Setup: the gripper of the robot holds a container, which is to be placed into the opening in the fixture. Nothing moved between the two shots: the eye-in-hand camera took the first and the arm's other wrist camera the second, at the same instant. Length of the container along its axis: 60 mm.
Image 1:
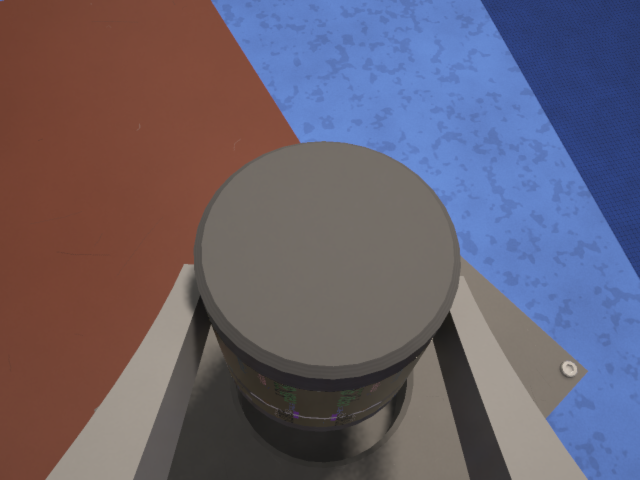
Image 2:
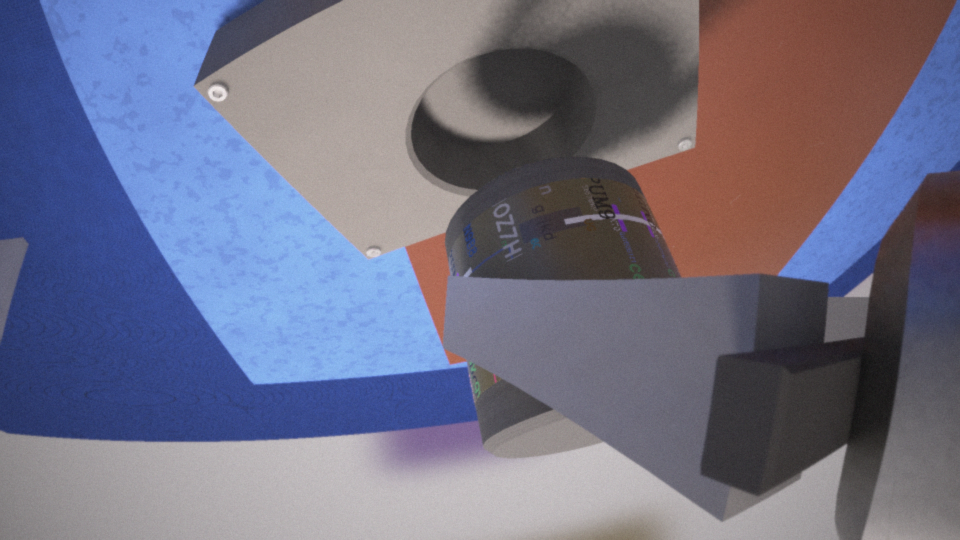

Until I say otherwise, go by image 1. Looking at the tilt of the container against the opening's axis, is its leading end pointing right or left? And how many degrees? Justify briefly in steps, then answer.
Leading end at (318,334)
50 mm back along its center line: (326,262)
If it were straight, that would be at (326,262)
The difference has a component of 0.2 px left
At about 4.35 px/mm, that's 0.2 / 4.35 = 0.0 mm
Its tail end leans asin(0.0 / 50) = 0° that way
Answer: 0 deg
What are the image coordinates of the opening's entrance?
(321,369)
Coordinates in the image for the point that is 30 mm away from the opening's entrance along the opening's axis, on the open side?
(325,343)
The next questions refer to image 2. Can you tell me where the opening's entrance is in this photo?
(507,131)
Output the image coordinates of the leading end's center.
(544,223)
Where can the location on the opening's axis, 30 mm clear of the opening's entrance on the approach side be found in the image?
(530,201)
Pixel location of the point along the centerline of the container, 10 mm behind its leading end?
(553,252)
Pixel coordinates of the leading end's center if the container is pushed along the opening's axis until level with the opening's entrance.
(514,133)
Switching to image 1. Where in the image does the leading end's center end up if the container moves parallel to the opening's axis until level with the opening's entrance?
(315,368)
